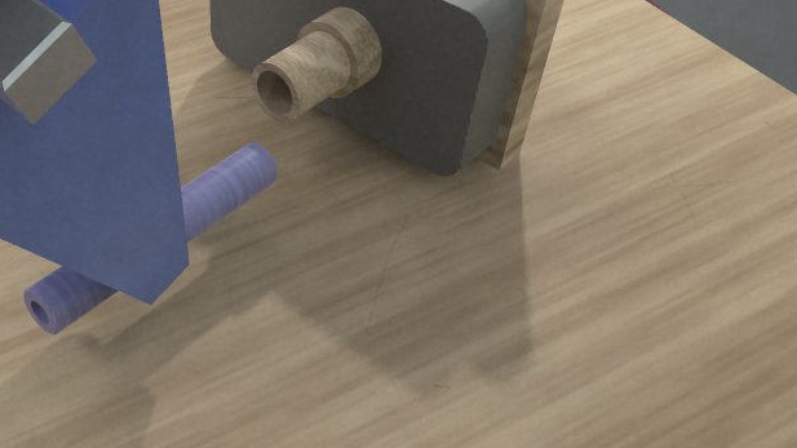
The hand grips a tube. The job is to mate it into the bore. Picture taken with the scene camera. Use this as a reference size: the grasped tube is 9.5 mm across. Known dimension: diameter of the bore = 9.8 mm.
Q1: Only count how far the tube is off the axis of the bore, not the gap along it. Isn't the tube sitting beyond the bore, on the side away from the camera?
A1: Yes
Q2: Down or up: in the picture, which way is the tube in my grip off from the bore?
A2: down
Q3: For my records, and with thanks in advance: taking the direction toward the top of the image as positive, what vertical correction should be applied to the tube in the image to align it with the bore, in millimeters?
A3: +10.4 mm
